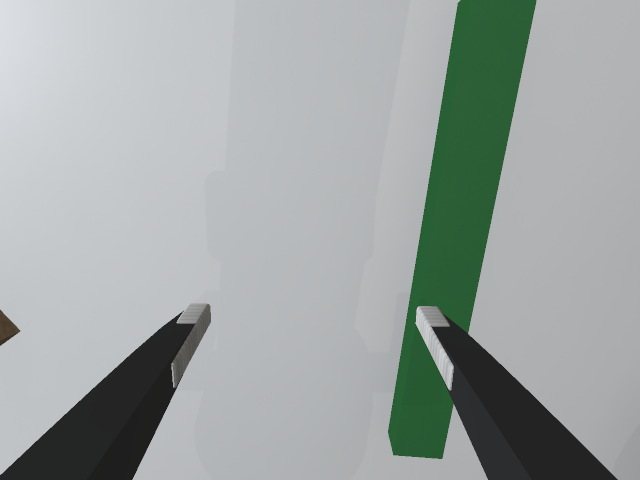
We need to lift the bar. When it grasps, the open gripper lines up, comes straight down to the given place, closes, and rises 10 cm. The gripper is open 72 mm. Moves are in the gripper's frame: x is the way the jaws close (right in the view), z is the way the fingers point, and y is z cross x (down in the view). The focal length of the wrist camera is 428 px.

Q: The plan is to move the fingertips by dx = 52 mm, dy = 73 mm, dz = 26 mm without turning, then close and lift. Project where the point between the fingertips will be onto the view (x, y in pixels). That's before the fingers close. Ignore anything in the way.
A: (426, 440)

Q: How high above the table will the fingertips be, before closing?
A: 5 mm

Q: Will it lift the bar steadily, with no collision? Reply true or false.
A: true
